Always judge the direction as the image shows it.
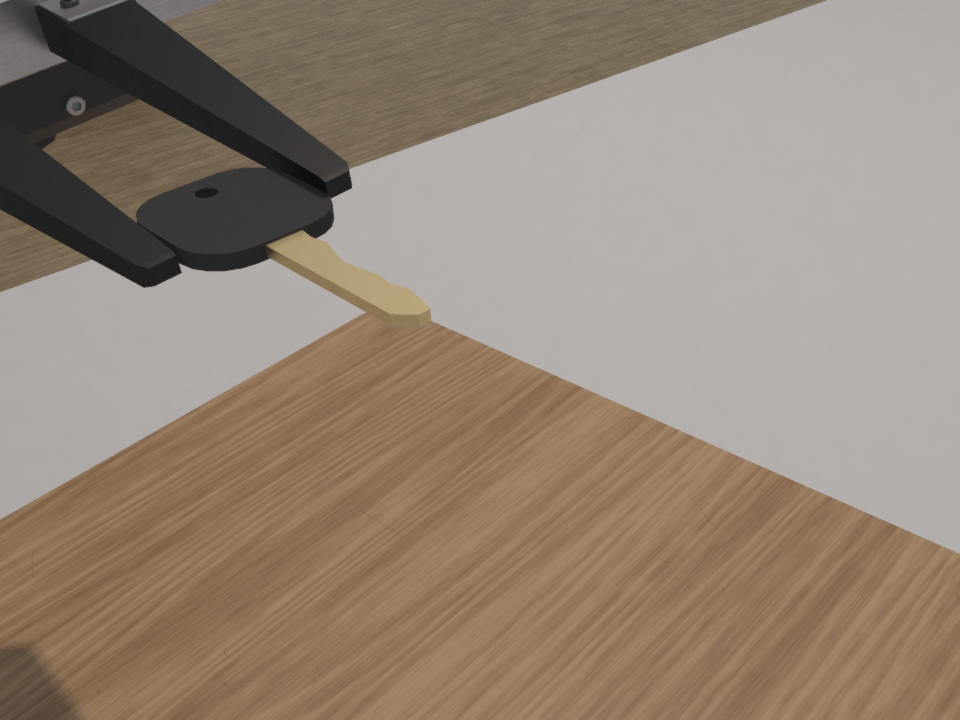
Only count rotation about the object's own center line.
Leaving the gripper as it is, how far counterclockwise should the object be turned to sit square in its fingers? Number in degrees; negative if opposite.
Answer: 7
